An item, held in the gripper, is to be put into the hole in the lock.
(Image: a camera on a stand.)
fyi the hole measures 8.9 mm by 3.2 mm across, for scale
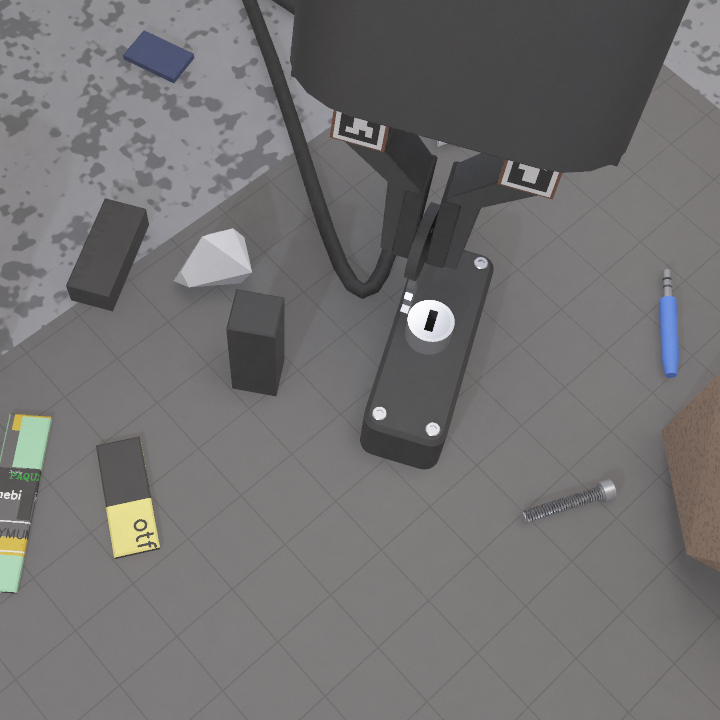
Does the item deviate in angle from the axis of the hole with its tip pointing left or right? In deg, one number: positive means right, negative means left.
-2
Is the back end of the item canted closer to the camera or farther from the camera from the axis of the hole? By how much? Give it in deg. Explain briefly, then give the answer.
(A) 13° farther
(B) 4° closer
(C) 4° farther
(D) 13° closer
If it were straight, the item would be seen about 29° from end-on
It's seen about 42° from end-on
Its back end leans 42 - 29 = 13° farther from the camera, so its tip points closer to the camera
=> A
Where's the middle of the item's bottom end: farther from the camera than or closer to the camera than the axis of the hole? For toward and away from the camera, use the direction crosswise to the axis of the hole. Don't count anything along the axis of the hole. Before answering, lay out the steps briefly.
Tip at (405, 310), hole at (431, 320)
Gap along the axis ≈ 0.5 mm
Pushed straight in, it lands at (405, 310)
Its miss has a component of 3.9 px farther from the camera
Scale that way ≈ 2.42 px/mm
Offset = 3.9 / 2.42 = 1.6 mm
=> Farther
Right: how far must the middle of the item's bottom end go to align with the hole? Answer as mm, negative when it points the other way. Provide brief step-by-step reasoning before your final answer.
Tip at (405, 310), hole at (431, 320)
Gap along the axis ≈ 0.5 mm
Pushed straight in, it lands at (405, 310)
Its miss has a component of 27.0 px left
Scale that way ≈ 2.77 px/mm
Offset = 27.0 / 2.77 = 9.7 mm
=> 9.7
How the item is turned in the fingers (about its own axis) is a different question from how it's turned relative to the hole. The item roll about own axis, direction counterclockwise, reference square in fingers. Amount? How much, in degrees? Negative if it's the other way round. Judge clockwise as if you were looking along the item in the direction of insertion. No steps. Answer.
-6
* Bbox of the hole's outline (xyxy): [423, 309, 438, 332]
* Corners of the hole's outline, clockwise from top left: (430, 309), (438, 311), (432, 332), (423, 329)
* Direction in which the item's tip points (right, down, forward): [-0.13, 0.61, 0.78]
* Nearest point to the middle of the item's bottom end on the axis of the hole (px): (431, 320)
